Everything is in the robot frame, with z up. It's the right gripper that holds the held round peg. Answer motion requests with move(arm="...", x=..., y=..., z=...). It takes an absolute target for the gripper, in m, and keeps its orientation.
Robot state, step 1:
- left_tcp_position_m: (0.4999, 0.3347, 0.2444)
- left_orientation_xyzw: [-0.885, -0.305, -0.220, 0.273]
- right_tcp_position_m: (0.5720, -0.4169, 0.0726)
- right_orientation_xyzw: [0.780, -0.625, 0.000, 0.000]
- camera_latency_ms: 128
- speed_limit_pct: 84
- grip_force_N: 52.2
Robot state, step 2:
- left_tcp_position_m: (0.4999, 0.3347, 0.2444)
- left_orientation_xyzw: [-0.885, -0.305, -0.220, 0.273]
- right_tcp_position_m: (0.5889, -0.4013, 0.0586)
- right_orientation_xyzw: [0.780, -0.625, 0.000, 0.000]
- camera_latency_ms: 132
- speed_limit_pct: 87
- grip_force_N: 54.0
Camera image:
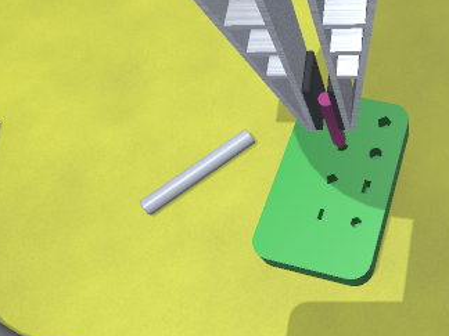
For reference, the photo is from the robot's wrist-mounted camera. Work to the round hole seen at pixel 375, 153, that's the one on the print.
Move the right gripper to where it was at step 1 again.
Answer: move(arm="right", x=0.5720, y=-0.4169, z=0.0726)
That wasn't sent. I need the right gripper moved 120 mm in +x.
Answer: move(arm="right", x=0.7089, y=-0.4013, z=0.0586)
